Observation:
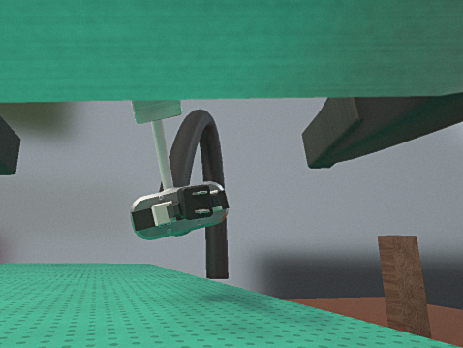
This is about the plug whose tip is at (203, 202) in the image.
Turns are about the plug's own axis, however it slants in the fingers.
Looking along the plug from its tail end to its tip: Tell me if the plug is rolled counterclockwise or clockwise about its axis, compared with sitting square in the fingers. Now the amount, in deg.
6° counterclockwise
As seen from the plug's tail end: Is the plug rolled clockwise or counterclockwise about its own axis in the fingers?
Counterclockwise
